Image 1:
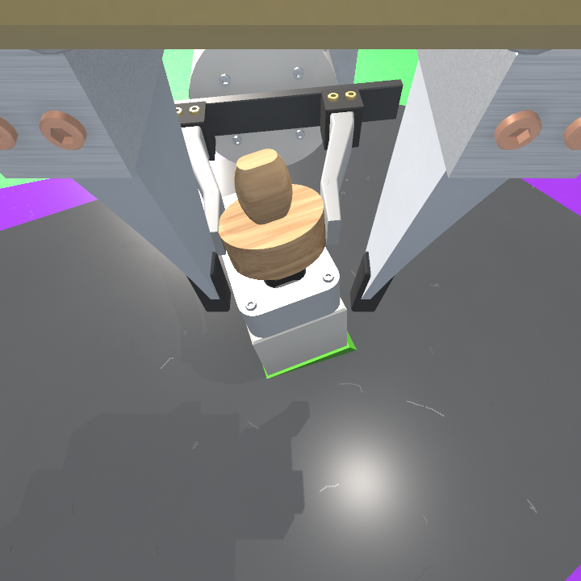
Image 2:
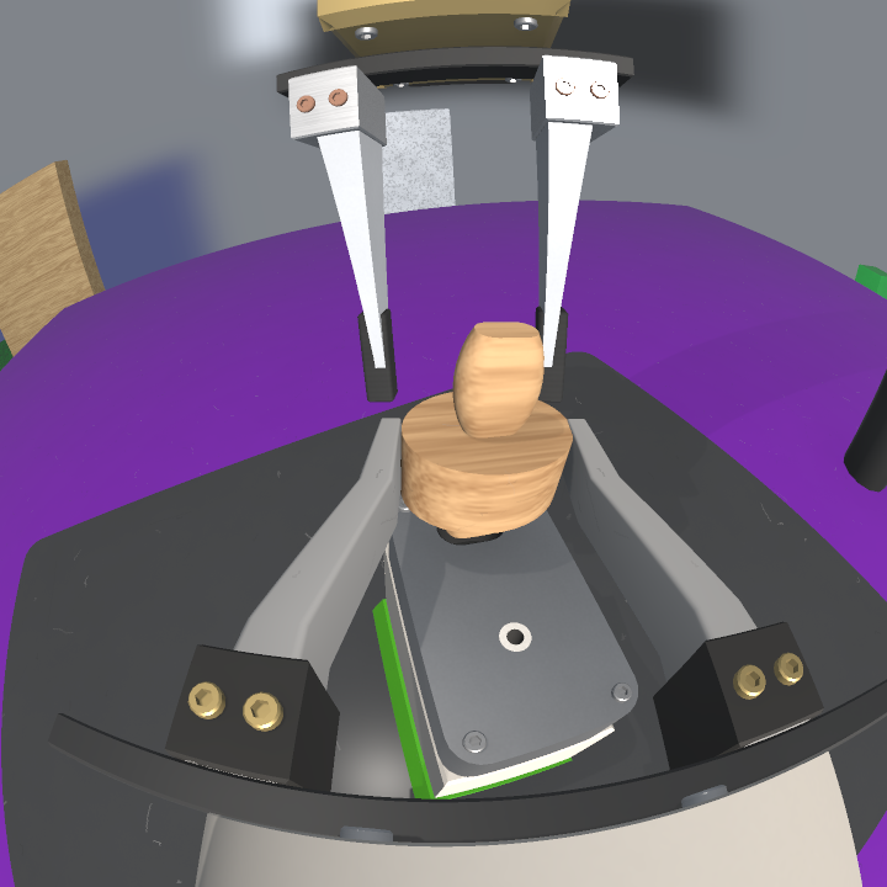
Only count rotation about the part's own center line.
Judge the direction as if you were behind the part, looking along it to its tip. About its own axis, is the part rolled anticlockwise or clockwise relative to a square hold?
anticlockwise
